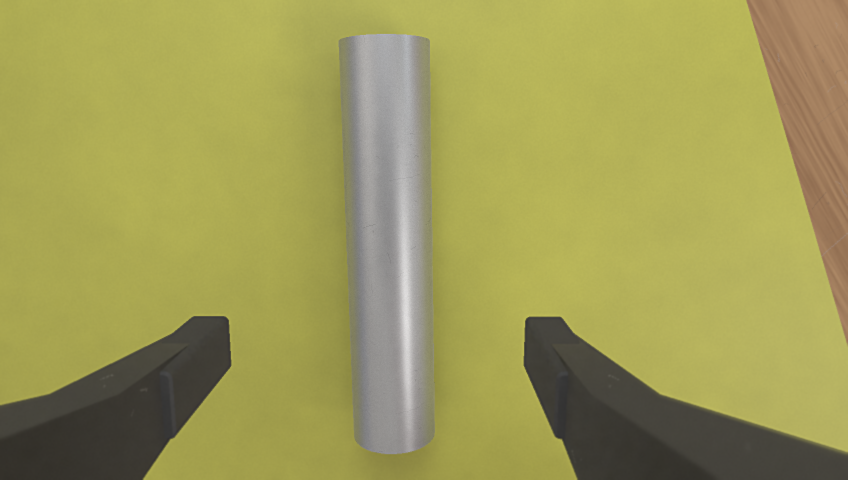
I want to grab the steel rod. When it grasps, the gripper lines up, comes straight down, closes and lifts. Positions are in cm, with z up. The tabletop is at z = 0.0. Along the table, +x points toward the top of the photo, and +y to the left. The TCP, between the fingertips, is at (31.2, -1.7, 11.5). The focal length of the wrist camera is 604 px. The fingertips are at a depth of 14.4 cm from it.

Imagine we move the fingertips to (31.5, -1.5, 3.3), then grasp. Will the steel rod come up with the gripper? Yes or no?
No
